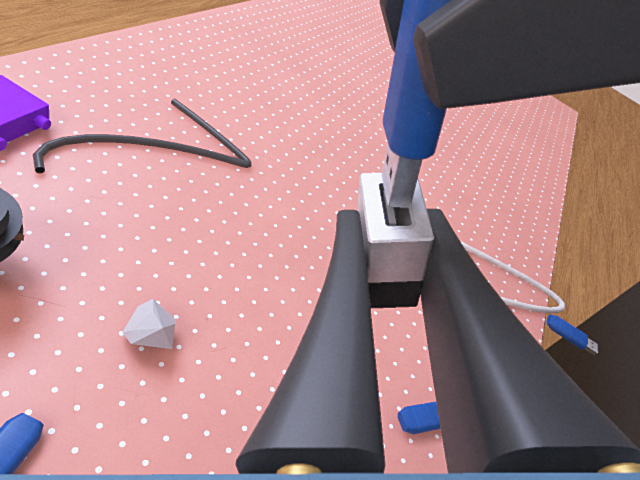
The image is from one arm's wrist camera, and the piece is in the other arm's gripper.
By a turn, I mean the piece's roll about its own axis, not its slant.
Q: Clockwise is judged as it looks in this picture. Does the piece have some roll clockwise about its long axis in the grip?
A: yes
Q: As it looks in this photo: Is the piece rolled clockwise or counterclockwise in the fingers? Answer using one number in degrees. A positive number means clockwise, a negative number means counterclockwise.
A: 7
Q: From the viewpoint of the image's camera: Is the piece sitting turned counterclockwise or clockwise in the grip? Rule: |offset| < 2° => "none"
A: clockwise
